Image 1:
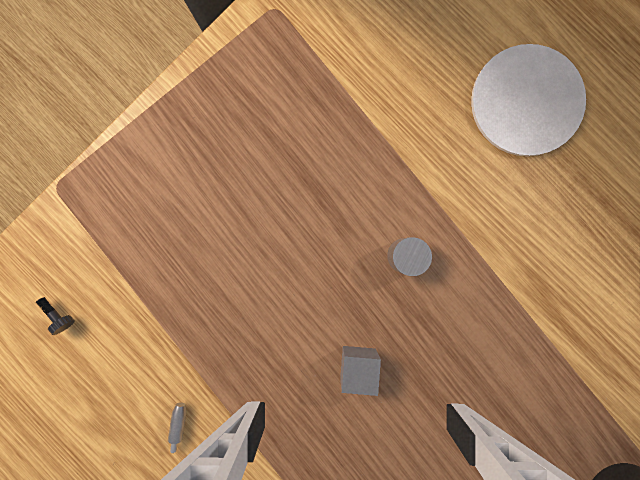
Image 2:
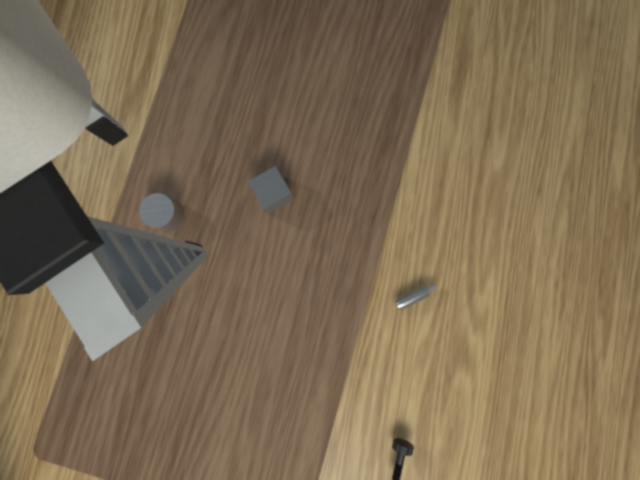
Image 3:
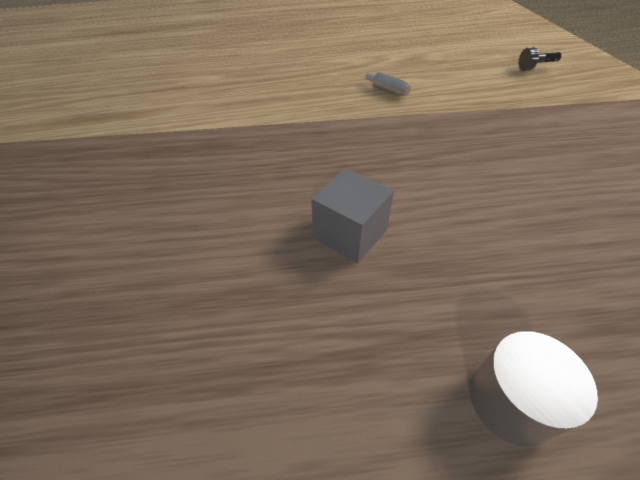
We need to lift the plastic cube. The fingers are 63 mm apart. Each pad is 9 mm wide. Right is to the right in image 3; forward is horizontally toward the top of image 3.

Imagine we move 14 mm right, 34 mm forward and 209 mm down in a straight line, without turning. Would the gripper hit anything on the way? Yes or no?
Yes
